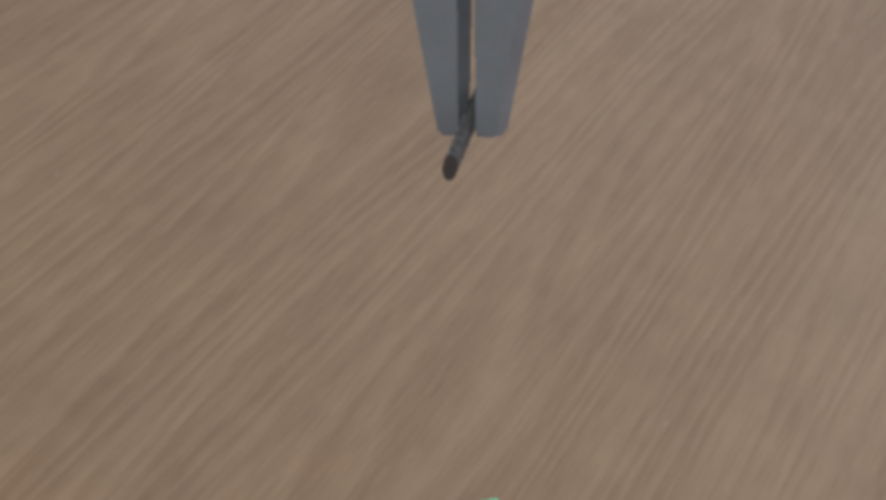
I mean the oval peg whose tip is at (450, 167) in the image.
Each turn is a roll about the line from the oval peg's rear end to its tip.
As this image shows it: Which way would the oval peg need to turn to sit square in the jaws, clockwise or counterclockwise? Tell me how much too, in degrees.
18° counterclockwise
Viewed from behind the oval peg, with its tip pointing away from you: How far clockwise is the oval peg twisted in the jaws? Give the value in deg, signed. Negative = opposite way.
-18
